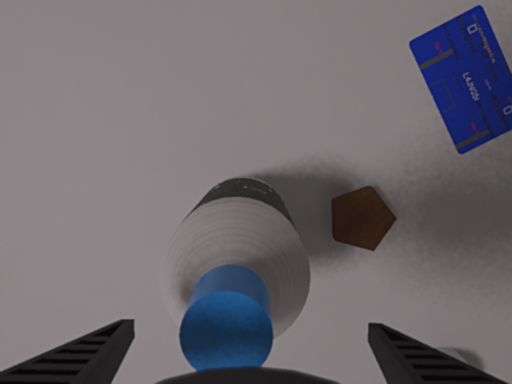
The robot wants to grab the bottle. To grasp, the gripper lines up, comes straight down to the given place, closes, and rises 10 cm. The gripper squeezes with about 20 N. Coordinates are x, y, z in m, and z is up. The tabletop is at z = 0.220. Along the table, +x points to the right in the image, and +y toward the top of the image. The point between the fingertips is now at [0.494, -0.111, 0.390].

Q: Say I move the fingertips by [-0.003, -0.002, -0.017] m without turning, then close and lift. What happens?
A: It's held firmly, and lifts cleanly.
